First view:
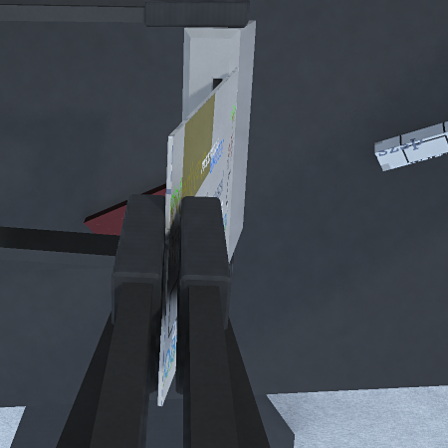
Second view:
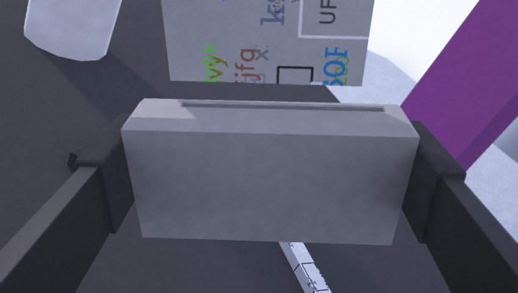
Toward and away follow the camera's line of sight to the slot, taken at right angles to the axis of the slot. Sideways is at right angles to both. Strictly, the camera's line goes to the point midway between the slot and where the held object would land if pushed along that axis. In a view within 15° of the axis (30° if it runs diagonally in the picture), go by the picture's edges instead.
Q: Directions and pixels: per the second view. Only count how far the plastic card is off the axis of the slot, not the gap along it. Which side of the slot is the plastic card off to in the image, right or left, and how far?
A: Left, 5 mm
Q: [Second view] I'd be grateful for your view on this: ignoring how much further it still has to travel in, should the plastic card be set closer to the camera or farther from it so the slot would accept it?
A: closer
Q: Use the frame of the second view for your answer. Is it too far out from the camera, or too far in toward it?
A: Too far out from the camera, 6 mm.
